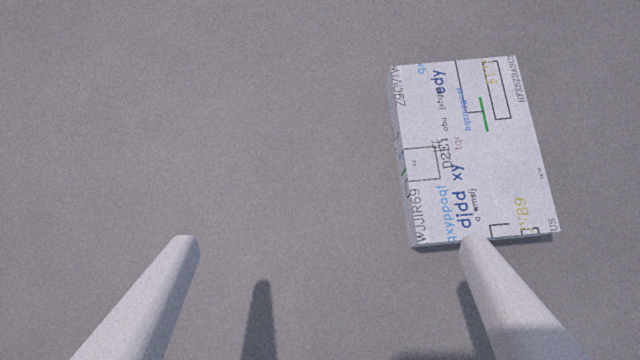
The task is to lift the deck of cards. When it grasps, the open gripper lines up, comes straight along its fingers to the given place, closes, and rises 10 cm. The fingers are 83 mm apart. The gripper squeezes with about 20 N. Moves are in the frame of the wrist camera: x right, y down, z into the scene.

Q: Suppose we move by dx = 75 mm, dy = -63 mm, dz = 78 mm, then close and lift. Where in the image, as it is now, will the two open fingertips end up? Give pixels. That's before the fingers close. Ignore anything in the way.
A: (387, 101) and (546, 100)

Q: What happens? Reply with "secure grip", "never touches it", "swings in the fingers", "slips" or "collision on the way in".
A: secure grip

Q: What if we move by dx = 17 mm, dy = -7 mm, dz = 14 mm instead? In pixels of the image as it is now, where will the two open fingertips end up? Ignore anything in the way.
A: (258, 220) and (492, 220)

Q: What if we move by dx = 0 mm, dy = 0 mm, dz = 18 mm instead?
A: (214, 237) and (441, 237)

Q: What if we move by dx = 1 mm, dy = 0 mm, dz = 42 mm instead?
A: (232, 229) and (425, 229)

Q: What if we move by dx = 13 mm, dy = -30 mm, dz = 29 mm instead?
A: (255, 159) and (465, 158)
